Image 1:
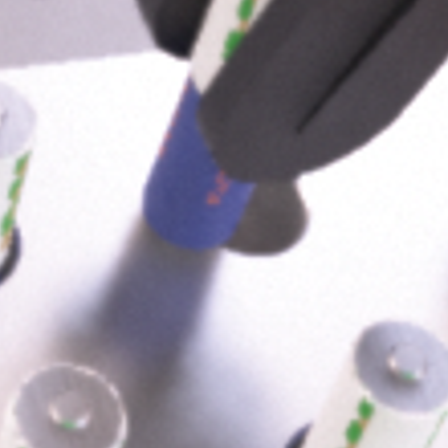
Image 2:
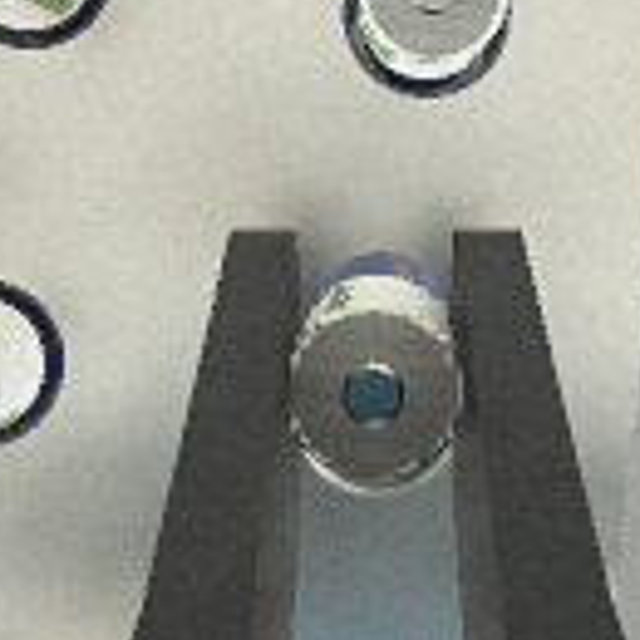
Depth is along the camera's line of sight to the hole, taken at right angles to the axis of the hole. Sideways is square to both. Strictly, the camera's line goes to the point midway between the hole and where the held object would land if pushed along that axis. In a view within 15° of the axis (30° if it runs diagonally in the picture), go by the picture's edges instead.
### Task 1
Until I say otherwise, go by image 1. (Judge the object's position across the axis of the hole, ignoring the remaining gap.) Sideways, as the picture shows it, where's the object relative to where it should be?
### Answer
Too far left

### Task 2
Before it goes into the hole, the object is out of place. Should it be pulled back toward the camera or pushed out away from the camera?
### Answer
Pushed out

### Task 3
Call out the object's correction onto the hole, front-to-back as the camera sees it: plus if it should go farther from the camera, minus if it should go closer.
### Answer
+5 mm

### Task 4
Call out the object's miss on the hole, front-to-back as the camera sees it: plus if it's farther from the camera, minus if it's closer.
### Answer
-5 mm
